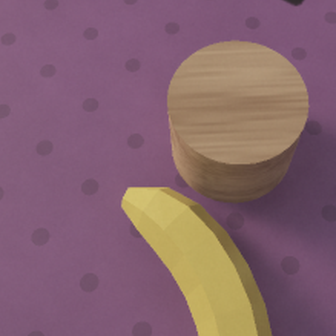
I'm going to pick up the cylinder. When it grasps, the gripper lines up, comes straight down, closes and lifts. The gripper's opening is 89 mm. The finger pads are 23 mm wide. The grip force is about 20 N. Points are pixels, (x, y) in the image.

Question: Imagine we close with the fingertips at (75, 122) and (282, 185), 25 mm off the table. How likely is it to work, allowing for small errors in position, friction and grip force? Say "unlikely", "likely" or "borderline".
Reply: borderline
